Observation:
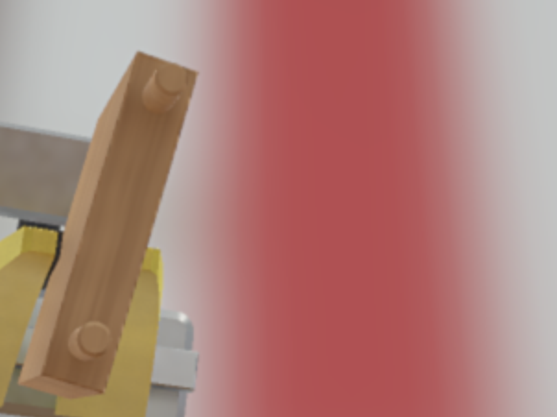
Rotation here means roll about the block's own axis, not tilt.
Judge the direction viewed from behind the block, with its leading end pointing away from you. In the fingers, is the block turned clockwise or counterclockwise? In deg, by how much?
8 deg counterclockwise

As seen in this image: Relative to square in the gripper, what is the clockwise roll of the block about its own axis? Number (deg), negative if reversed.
8

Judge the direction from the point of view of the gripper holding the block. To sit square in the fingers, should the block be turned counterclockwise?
No
